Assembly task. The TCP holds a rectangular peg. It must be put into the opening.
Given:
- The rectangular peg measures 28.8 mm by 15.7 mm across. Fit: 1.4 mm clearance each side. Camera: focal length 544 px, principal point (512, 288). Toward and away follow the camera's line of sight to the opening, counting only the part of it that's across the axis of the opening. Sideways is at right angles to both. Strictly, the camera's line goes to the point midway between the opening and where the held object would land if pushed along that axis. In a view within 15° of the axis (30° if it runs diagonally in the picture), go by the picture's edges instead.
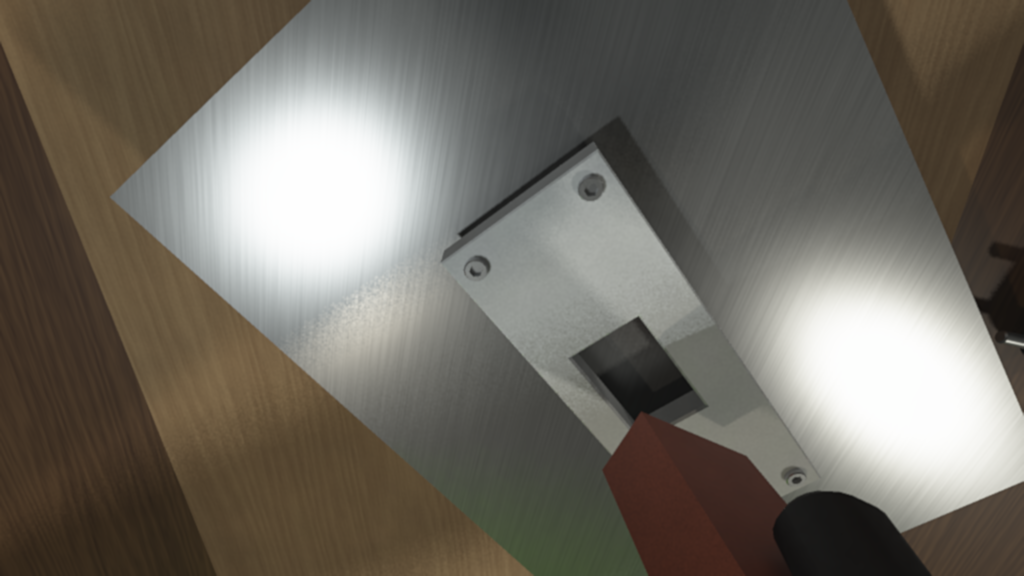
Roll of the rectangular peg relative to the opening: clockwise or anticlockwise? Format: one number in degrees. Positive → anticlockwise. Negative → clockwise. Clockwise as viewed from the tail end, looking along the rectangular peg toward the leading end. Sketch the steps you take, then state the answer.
Across its leading end, its midline runs from (656, 490) to (695, 434)
Matched to the opening, that would run from (645, 483) to (705, 441)
So it's rolled about 24° anticlockwise
So: 24
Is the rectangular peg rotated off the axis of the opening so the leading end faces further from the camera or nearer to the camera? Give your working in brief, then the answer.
Leading end at (675, 462)
20 mm back along its center line: (721, 534)
If it were straight, that would be at (704, 542)
The difference has a component of 3.1 px nearer to the camera
At about 3.7 px/mm, that's 3.1 / 3.7 = 0.8 mm
Its tail end leans asin(0.8 / 20) = 2° that way, so its leading end points further from the camera
So: Further
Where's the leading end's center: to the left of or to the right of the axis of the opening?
Right
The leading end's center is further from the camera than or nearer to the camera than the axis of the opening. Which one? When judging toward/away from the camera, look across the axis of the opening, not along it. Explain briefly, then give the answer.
Leading end at (675, 462), opening at (640, 382)
Gap along the axis ≈ 18.5 mm
Pushed straight in, it lands at (655, 407)
Its miss has a component of 28.5 px further from the camera
Scale that way ≈ 3.27 px/mm
Offset = 28.5 / 3.27 = 8.7 mm
So: Further
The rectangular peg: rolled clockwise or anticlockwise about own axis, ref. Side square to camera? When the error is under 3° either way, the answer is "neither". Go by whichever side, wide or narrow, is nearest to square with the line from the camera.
Anticlockwise
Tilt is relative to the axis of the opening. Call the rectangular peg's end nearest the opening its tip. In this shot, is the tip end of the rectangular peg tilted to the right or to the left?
It's tilted to the left.
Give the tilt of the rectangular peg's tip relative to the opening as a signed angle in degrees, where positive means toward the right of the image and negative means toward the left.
-9°
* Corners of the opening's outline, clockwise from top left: (571, 358), (639, 317), (705, 405), (640, 440)
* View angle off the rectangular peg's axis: 45°
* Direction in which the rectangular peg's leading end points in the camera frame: [-0.14, -0.35, 0.93]
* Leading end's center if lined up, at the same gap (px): (658, 435)
